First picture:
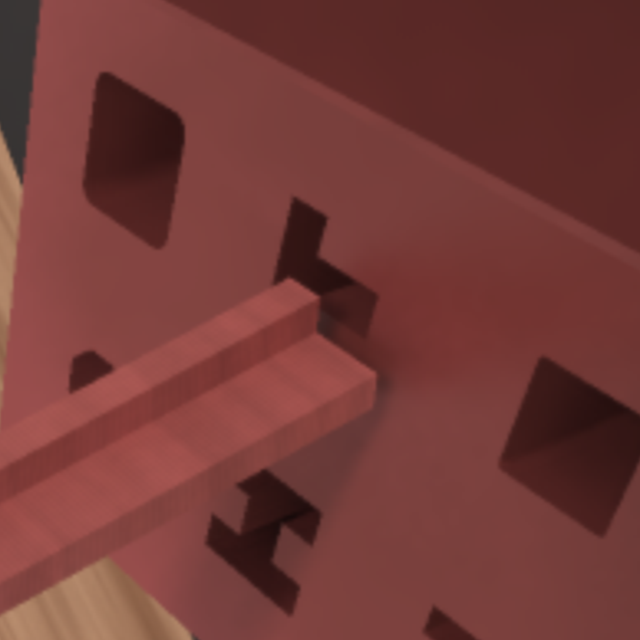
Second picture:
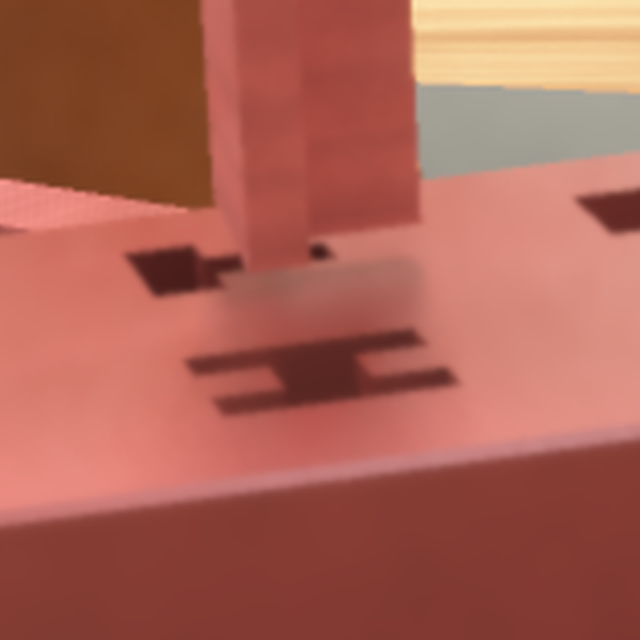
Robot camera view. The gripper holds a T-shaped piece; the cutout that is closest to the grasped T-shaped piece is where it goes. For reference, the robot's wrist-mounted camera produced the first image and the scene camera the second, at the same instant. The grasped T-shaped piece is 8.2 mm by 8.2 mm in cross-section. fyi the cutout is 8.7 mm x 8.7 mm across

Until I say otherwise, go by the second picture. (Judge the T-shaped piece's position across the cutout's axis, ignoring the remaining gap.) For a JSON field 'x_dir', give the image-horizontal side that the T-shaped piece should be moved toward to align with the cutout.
left
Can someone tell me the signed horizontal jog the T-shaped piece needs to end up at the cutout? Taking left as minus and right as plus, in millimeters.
-4 mm
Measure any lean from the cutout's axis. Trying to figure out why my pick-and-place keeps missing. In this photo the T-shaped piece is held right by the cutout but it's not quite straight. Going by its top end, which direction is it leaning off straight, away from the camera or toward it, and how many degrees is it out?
Toward the camera, 10.8°
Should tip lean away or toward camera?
toward
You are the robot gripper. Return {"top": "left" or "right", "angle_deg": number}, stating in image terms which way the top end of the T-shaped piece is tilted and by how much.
{"top": "right", "angle_deg": 1.7}
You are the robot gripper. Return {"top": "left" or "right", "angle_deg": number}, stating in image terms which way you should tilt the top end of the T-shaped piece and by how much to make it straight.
{"top": "left", "angle_deg": 1.7}
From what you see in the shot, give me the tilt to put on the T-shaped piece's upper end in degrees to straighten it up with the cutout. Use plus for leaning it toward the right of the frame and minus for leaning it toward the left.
-1.7°
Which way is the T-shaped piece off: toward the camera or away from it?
Toward the camera, 2 mm.
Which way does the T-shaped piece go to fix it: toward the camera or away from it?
Away from the camera, 2 mm.
